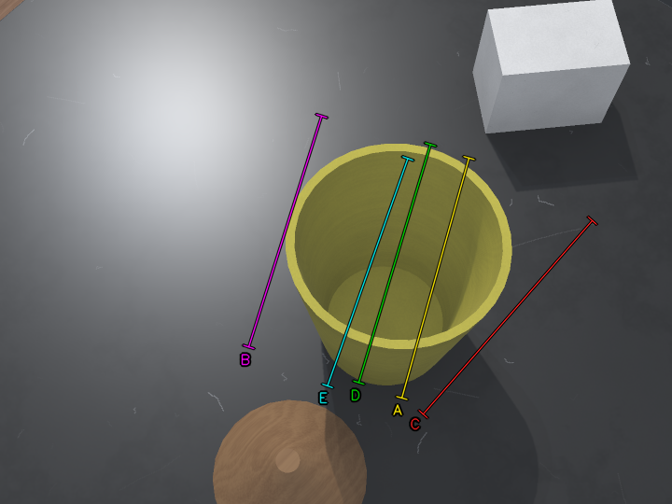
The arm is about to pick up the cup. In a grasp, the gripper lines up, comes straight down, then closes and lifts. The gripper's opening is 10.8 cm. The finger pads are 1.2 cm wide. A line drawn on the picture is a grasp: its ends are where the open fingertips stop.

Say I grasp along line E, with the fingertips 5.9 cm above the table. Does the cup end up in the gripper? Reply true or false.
true
